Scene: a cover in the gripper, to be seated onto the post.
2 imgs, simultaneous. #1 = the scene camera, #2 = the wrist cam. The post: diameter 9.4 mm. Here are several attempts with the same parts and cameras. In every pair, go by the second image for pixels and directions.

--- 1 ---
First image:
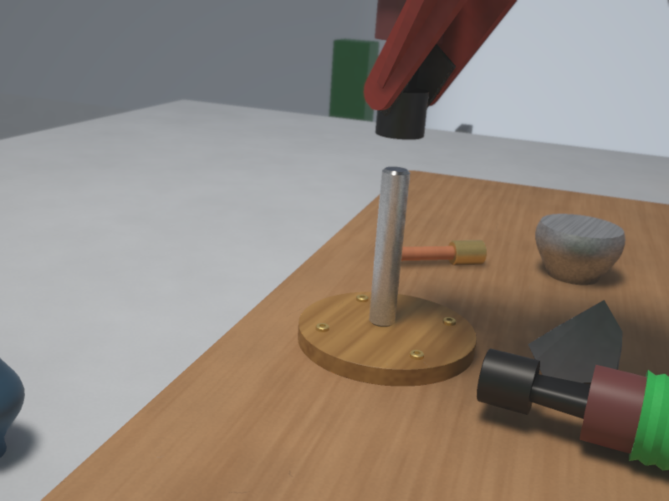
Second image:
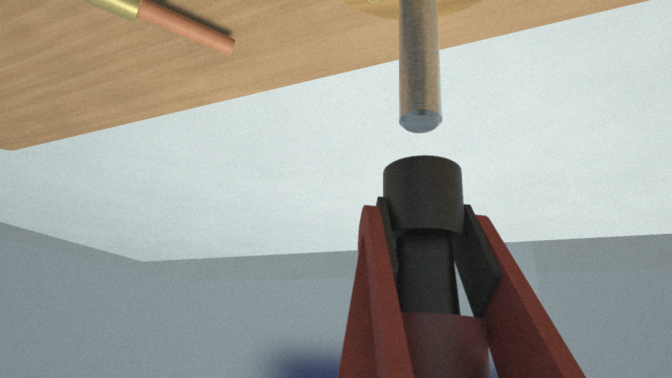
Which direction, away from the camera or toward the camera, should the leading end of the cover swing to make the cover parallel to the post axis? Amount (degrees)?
0 degrees
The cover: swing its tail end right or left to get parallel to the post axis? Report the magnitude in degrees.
0 degrees
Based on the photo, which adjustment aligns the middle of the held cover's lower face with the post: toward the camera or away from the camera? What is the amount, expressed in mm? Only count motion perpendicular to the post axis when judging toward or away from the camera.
0.0 mm
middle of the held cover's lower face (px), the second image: (421, 171)
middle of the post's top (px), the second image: (420, 124)
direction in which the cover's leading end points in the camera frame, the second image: [0.05, -0.93, 0.37]
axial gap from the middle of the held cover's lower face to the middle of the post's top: 11.3 mm

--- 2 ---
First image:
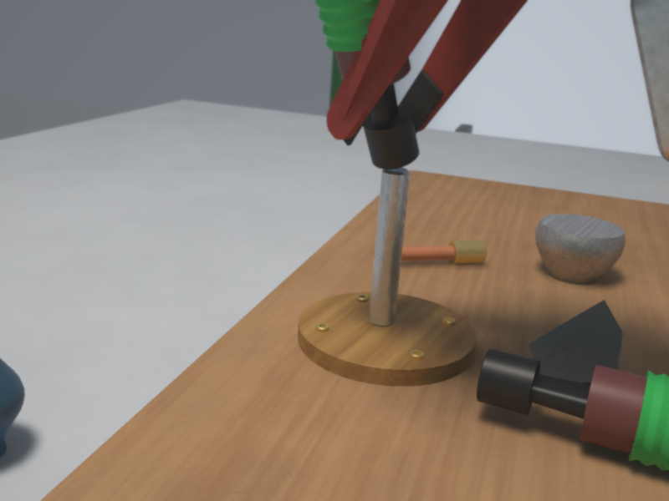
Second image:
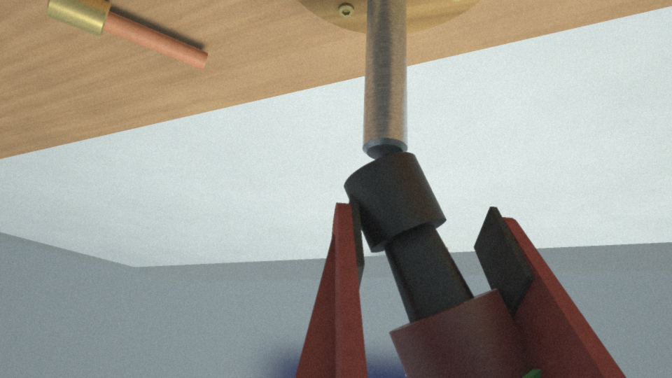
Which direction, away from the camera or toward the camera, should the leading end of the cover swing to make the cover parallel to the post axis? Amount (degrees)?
5 degrees away
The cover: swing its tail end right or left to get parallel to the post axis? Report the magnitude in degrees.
24 degrees left
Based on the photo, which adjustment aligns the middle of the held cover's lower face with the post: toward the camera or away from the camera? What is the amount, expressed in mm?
1.3 mm toward
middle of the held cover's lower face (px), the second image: (379, 171)
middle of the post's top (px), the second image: (384, 152)
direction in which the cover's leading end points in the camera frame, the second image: [-0.36, -0.88, 0.31]
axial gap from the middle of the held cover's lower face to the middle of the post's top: 3.7 mm

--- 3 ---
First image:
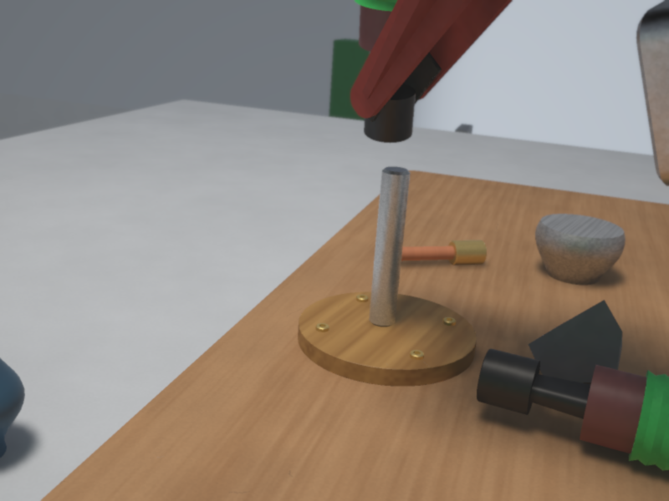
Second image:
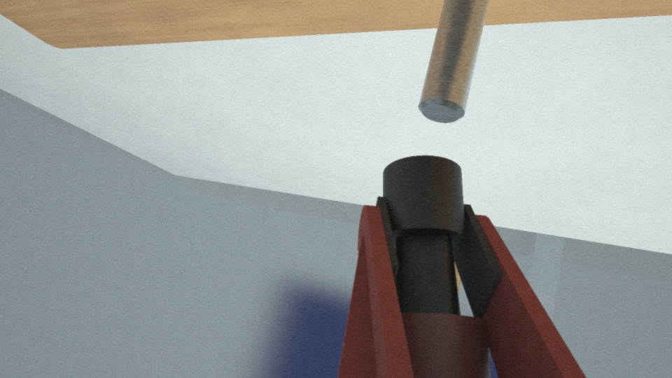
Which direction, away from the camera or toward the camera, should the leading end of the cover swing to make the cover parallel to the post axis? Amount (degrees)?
6 degrees toward
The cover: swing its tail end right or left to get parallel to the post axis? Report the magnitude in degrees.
13 degrees left
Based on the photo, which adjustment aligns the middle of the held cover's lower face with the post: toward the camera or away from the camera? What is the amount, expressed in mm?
5.0 mm toward
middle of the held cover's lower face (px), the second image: (421, 171)
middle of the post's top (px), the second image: (440, 114)
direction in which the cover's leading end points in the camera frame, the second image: [0.05, -0.93, 0.37]
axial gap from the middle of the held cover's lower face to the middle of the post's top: 11.1 mm

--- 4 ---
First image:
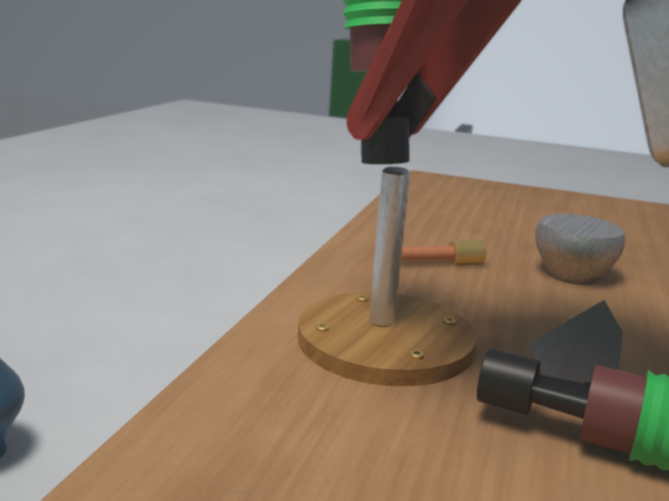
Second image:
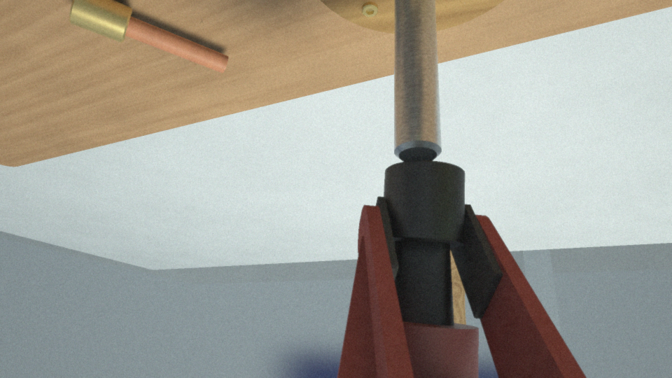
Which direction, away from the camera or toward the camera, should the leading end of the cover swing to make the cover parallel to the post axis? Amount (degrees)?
8 degrees away
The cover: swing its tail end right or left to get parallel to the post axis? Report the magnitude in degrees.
3 degrees right
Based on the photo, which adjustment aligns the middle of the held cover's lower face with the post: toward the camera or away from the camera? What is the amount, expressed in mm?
3.6 mm toward
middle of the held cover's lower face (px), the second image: (424, 171)
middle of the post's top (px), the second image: (417, 155)
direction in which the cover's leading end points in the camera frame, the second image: [0.08, -0.97, 0.22]
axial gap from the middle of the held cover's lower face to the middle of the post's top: 1.9 mm

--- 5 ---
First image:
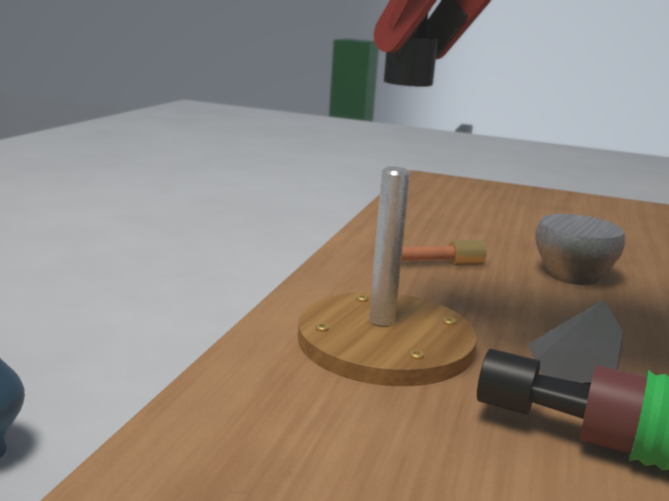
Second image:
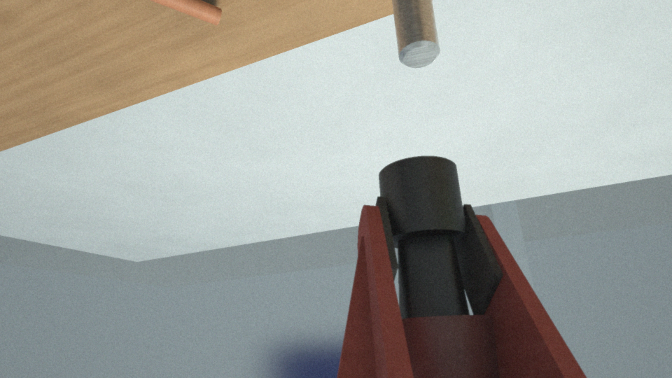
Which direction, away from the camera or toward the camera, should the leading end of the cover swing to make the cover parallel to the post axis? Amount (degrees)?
0 degrees
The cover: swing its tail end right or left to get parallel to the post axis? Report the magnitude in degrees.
0 degrees
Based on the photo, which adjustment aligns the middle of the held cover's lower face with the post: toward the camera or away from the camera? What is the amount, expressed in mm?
0.3 mm toward
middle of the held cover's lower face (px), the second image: (416, 171)
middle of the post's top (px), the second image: (419, 57)
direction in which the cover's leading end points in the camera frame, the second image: [-0.04, -0.94, 0.35]
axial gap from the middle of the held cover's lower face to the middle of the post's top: 27.4 mm
